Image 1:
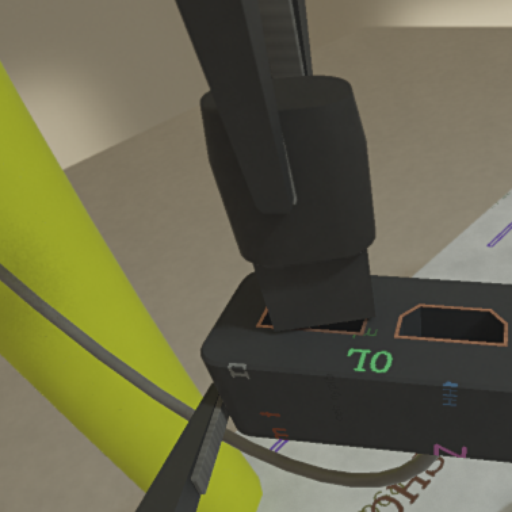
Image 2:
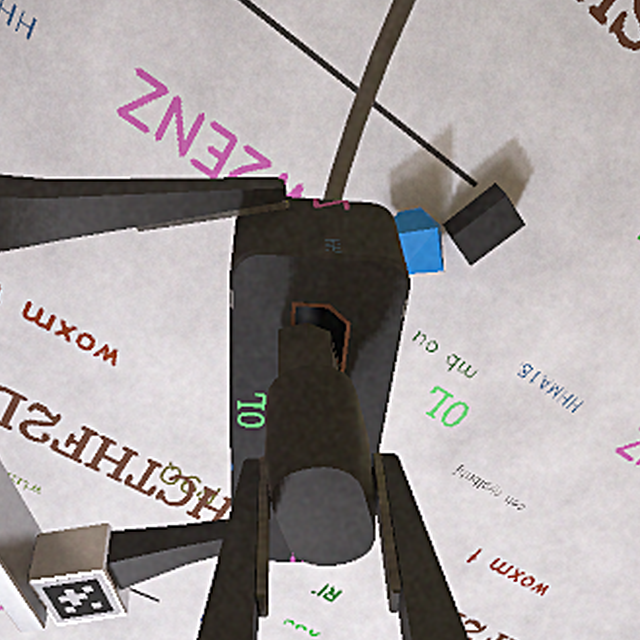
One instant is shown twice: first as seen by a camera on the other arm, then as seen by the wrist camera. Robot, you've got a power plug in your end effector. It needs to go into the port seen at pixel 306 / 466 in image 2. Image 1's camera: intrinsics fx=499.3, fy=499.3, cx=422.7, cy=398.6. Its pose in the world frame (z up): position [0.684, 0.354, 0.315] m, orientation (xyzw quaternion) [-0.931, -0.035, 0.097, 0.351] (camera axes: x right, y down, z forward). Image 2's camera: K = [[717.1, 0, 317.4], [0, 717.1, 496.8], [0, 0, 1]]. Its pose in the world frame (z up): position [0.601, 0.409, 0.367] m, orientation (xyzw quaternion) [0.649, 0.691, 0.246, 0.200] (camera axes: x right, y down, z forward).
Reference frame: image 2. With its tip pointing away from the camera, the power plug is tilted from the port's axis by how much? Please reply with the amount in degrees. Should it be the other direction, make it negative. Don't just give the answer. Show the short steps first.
If it were straight, the power plug would be seen about 35° from end-on
It's seen about 35° from end-on
Its back end leans 35 - 35 = 0°
Answer: 0

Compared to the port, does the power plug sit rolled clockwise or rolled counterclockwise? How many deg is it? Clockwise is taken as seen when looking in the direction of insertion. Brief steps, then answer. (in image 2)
Across its tip, its midline runs from (293, 372) to (338, 362)
Matched to the port, that would run from (292, 366) to (339, 368)
So it's rolled about 19° counterclockwise
Answer: Counterclockwise, 19 degrees

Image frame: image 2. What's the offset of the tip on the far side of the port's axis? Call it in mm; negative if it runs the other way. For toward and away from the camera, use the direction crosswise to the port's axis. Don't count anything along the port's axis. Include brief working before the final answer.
Image 2: tip at (315, 367), port at (306, 466)
Image 1: tip at (324, 311), port at (452, 323)
Let g be the gap along the axis, d the offset away from image 2's camera, and s the offset to the right in image 2
s ≈ 2.2 mm
In image 2 it looks -15.3 mm out along the axis: 0.68 g + 0.74 d - 0.01 s = -15.3
In image 1 it looks -21.4 mm across the axis (right is positive): 1.0 d - 0.04 s = -21.4
Solving: g = 0.7 mm, d = -21.3 mm
Answer: -21.3
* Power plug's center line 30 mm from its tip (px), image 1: (282, 117)
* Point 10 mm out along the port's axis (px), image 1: (454, 272)
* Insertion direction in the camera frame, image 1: [0.02, 0.66, 0.75]
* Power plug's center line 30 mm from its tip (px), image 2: (323, 505)
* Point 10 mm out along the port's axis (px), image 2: (308, 507)
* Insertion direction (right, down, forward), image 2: [-0.03, -0.71, 0.71]
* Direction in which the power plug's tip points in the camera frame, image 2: [-0.03, -0.70, 0.71]
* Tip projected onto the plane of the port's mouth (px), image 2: (315, 364)
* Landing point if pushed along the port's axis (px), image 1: (325, 314)
